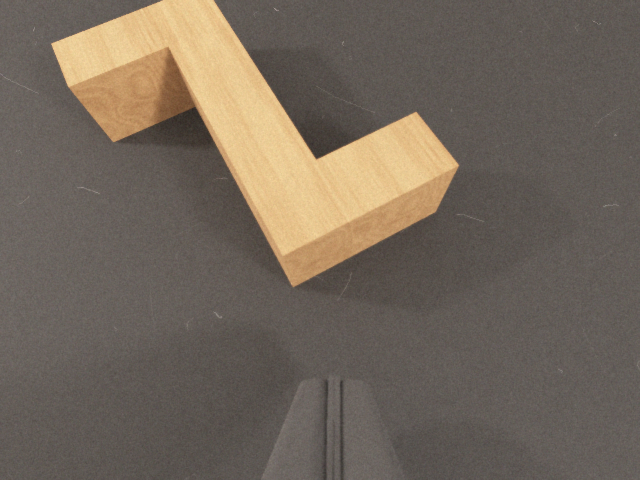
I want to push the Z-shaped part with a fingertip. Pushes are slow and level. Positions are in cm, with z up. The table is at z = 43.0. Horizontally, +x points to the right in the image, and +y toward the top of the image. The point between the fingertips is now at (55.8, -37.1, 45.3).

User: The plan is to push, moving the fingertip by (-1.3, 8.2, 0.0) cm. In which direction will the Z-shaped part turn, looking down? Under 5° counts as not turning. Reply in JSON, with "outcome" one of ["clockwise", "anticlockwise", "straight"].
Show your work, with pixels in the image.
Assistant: The push goes from (334, 394) to (294, 155).
In the image, it goes mostly up.
The center of mass is at (246, 129). Projected to the push's height, it's at (243, 118).
The push's line passes right of the center of mass.
Pushing up, right of the center of mass, turns it counterclockwise.
Answer: {"outcome": "anticlockwise"}
